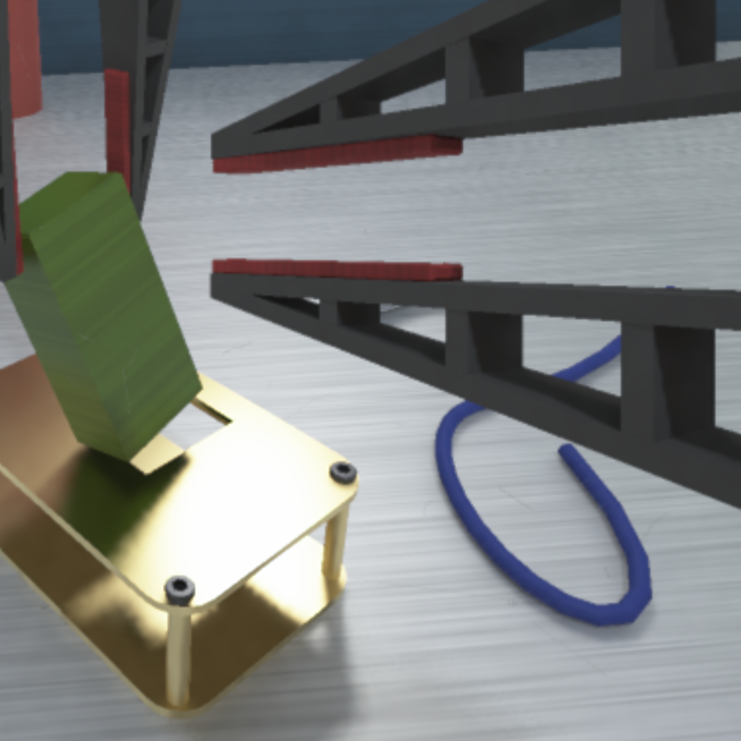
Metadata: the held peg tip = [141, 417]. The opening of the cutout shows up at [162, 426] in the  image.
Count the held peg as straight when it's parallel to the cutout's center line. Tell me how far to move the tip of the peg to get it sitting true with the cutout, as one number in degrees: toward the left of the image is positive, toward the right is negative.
19°
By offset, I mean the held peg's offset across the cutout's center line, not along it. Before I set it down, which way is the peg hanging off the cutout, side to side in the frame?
Left
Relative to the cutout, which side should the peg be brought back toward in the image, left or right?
Right
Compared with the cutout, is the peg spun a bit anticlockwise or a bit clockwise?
anticlockwise
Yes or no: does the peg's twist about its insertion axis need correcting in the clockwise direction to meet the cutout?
Yes
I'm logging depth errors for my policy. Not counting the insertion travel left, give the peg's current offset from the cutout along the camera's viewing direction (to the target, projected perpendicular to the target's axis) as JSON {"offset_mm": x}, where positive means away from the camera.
{"offset_mm": -4.8}
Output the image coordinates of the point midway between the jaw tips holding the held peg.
[68, 246]
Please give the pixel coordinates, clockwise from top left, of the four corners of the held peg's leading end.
[82, 443], [151, 378], [200, 392], [130, 461]
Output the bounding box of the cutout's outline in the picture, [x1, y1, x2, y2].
[94, 387, 230, 470]
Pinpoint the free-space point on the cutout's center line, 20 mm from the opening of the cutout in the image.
[163, 361]
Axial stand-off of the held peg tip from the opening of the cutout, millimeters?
6.3 mm
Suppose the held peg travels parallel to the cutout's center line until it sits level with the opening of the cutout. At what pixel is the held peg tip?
[141, 437]
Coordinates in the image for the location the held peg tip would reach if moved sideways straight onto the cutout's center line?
[162, 406]
